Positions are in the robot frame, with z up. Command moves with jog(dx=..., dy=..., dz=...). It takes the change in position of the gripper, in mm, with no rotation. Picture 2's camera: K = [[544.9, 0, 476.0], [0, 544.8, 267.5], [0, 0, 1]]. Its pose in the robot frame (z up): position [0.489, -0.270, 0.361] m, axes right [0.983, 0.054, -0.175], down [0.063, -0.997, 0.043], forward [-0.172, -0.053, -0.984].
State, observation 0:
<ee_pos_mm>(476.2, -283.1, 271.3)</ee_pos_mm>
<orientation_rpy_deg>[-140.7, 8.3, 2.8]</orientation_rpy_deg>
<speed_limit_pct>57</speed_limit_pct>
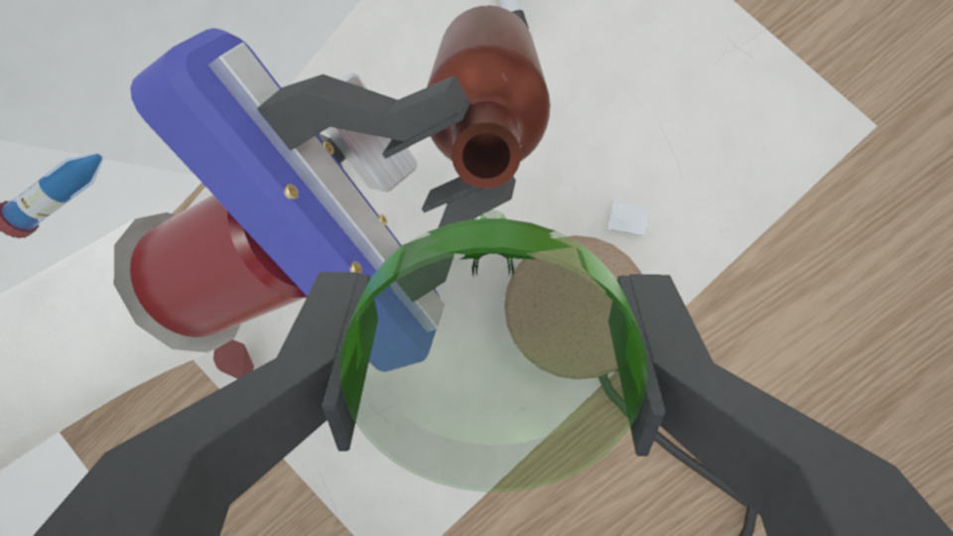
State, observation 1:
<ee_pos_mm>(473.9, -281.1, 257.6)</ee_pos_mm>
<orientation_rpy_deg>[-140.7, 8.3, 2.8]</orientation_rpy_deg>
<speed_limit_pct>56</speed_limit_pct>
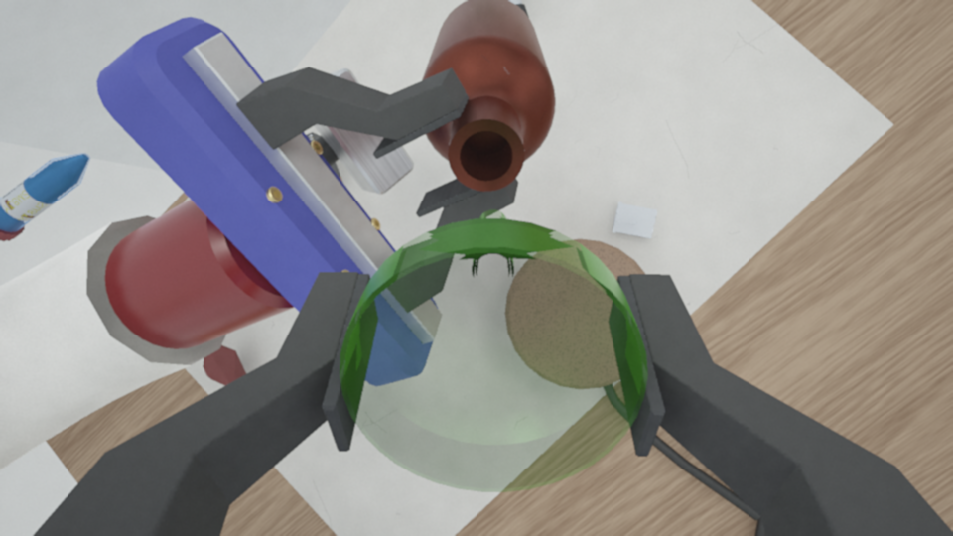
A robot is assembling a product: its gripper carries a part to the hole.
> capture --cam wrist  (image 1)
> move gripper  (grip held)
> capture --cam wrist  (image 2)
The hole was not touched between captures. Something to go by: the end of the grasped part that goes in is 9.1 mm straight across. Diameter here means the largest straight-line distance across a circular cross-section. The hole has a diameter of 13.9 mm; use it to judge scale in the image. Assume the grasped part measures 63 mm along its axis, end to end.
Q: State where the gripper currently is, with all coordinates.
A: (473.9, -281.1, 257.6)
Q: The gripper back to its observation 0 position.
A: jog(dx=2.3, dy=-2.0, dz=13.7)
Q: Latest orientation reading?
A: [-140.7, 8.3, 2.8]
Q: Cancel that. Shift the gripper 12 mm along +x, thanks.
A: jog(dx=12.0, dy=0.0, dz=0.0)
